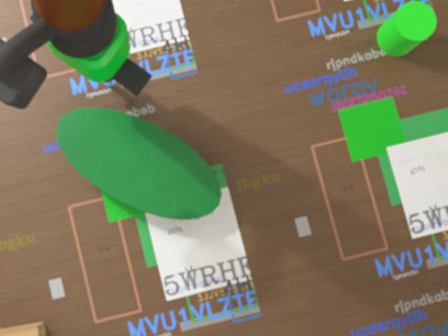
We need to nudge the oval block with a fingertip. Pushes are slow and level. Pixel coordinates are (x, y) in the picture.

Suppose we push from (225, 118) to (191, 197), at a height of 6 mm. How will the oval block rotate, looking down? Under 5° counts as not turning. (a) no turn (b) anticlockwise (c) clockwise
c
